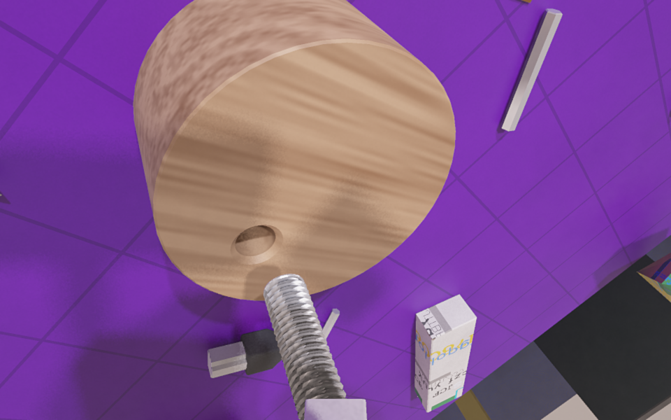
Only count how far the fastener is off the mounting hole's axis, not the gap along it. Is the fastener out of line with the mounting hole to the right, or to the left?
right
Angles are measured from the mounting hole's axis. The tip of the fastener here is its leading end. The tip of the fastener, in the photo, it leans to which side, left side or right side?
right
